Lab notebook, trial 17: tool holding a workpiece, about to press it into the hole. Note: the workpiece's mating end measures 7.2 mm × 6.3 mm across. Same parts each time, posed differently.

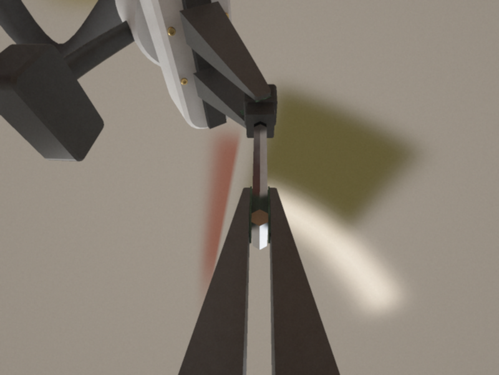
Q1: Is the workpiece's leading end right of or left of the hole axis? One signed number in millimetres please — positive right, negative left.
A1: 0.0

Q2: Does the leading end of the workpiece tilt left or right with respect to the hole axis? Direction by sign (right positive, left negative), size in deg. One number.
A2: 0.0

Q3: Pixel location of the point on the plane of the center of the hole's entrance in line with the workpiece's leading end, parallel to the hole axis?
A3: (260, 126)

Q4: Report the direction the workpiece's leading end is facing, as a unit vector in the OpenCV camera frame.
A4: [0.03, -0.81, 0.58]

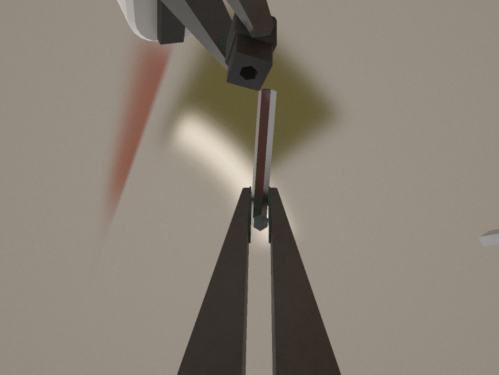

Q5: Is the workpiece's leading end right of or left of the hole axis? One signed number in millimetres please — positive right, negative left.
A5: 7.7

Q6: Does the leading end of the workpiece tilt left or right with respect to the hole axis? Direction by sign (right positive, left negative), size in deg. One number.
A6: 1.8

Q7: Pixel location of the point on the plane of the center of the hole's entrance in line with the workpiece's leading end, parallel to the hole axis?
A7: (267, 80)

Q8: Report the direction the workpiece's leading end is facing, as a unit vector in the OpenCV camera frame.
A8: [0.07, -0.99, -0.16]

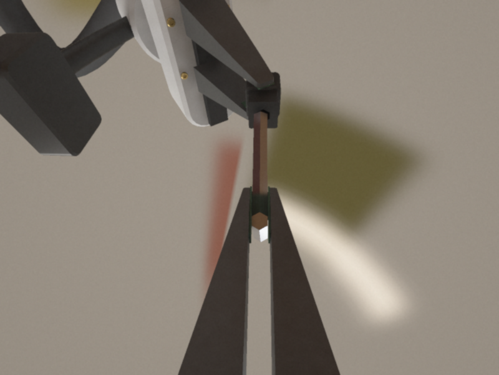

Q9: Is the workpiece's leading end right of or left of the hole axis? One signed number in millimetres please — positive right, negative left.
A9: -1.2

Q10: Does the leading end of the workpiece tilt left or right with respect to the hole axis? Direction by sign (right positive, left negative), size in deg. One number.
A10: 0.2

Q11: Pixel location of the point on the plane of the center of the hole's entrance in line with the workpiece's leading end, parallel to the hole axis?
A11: (260, 113)

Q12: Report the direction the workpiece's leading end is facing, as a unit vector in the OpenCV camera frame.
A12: [0.02, -0.92, 0.39]

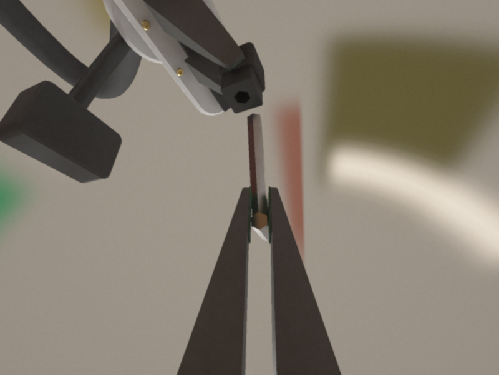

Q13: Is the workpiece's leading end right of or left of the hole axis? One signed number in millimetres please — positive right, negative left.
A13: 5.5

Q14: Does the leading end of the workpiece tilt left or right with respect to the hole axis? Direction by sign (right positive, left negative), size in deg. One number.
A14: -2.0

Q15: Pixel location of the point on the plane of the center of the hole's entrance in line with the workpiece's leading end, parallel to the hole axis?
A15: (254, 116)

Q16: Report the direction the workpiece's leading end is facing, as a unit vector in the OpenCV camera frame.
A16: [-0.04, -0.91, 0.42]

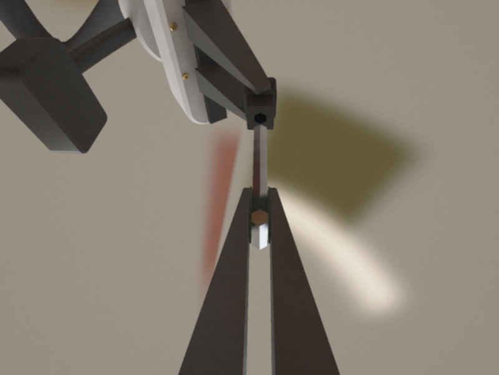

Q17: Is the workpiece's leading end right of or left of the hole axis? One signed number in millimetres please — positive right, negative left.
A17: 0.0

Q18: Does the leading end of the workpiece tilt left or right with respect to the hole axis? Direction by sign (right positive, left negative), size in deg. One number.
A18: 0.0

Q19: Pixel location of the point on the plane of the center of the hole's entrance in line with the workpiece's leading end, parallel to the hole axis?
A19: (260, 118)

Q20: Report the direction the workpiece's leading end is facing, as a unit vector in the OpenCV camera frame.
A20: [0.03, -0.81, 0.59]

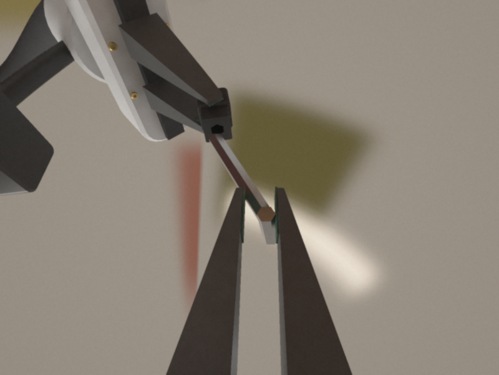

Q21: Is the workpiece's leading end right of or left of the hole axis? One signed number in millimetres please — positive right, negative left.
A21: -1.8

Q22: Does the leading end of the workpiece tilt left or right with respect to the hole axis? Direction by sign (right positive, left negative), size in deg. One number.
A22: -17.4

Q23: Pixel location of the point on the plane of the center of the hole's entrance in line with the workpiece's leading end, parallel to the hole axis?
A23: (213, 129)

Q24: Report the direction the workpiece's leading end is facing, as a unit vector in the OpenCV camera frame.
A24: [-0.46, -0.69, 0.56]

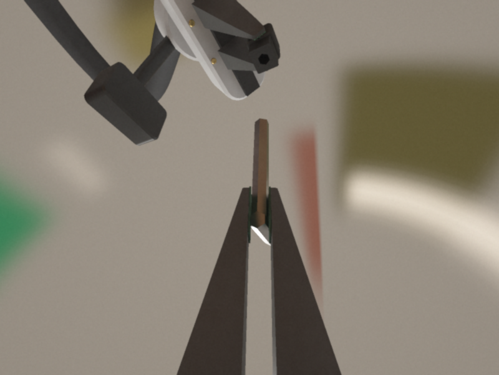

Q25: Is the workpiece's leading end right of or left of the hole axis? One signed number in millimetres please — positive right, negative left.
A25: -1.3

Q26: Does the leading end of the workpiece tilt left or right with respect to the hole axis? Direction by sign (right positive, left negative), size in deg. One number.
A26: 1.0

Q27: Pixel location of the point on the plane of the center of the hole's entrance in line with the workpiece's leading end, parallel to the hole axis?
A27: (261, 60)

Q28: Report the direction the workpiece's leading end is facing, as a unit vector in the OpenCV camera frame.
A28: [0.04, -0.87, 0.49]

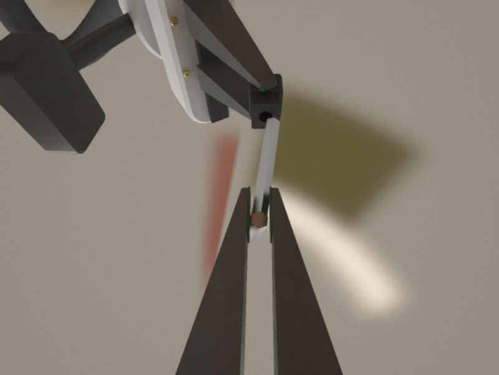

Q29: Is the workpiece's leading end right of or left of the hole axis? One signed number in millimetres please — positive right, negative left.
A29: 3.5

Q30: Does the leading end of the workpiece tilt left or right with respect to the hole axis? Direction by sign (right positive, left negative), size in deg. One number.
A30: 7.9

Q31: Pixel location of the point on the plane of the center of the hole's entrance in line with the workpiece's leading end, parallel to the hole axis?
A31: (272, 116)

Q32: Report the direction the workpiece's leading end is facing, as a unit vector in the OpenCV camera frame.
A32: [0.16, -0.87, 0.47]
